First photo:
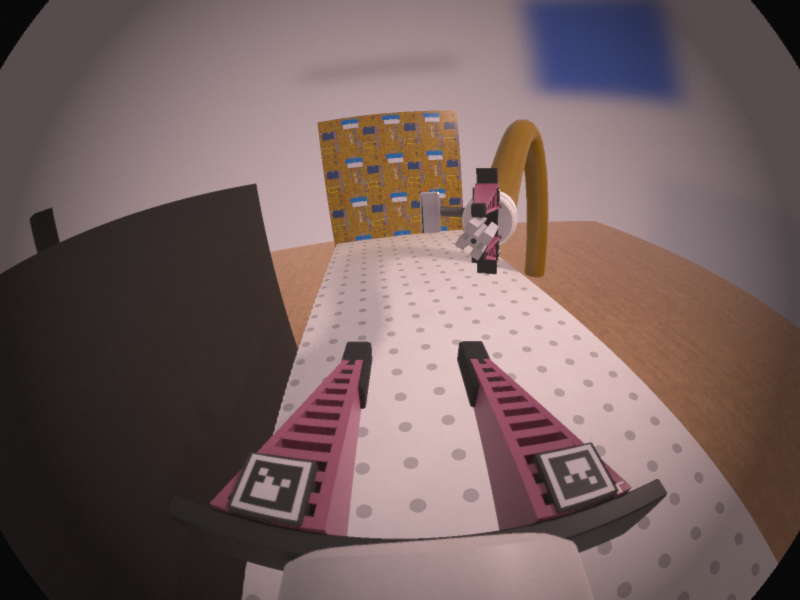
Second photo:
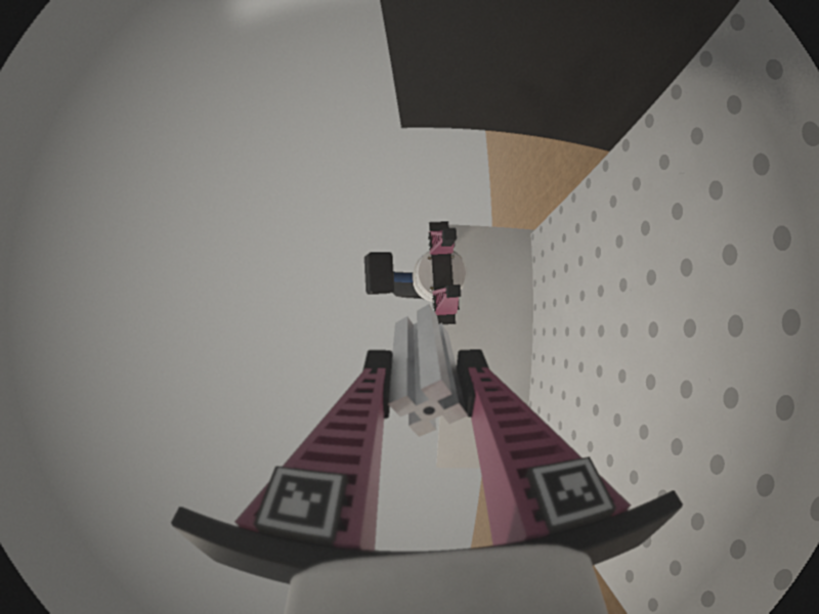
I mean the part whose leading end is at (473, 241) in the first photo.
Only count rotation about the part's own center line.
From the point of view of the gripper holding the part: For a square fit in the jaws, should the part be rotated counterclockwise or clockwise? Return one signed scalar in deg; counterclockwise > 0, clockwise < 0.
-32
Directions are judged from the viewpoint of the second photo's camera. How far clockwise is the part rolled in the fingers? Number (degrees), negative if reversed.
-32
